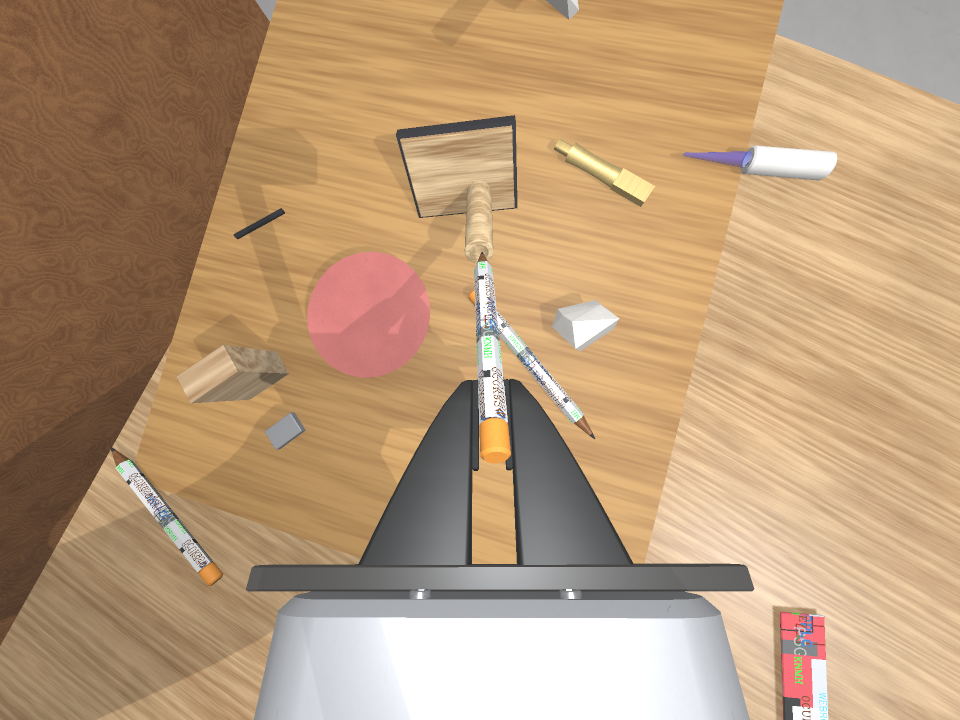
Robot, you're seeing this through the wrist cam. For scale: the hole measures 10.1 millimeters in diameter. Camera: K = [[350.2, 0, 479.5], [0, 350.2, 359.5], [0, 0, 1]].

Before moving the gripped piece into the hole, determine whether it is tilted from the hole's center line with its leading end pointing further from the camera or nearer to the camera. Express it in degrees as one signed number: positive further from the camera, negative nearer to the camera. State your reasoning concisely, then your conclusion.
Leading end at (482, 252)
50 mm back along its center line: (486, 312)
If it were straight, that would be at (482, 324)
The difference has a component of 11.4 px nearer to the camera
At about 1.52 px/mm, that's 11.4 / 1.52 = 7.5 mm
Its tail end leans asin(7.5 / 50) = 9° that way, so its leading end points further from the camera
Answer: 9
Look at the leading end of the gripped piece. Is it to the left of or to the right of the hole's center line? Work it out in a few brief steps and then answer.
Leading end at (482, 252), hole at (479, 252)
Gap along the axis ≈ 0.2 mm
Pushed straight in, it lands at (482, 252)
Its miss has a component of 3.0 px to the right
Scale that way ≈ 1.89 px/mm
Offset = 3.0 / 1.89 = 1.6 mm
Answer: right
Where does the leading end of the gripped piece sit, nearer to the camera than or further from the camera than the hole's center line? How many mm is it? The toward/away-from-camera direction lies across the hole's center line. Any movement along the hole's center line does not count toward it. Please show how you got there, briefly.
Leading end at (482, 252), hole at (479, 252)
Gap along the axis ≈ 0.2 mm
Pushed straight in, it lands at (482, 252)
Its miss has a component of 0.1 px nearer to the camera
Scale that way ≈ 1.55 px/mm
Offset = 0.1 / 1.55 = 0.1 mm
Answer: nearer, 0.1 mm
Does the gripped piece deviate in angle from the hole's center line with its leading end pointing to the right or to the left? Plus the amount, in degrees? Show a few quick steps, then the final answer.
Leading end at (482, 252)
50 mm back along its center line: (486, 312)
If it were straight, that would be at (482, 324)
The difference has a component of 3.6 px to the right
At about 2.27 px/mm, that's 3.6 / 2.27 = 1.6 mm
Its tail end leans asin(1.6 / 50) = 2° that way, so its leading end points to the left
Answer: left, 2°
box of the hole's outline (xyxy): [469, 244, 488, 260]
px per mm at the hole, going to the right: 1.9
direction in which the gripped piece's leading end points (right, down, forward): [-0.03, -0.73, 0.69]
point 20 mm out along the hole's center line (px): (478, 278)
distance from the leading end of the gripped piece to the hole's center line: 1.6 mm
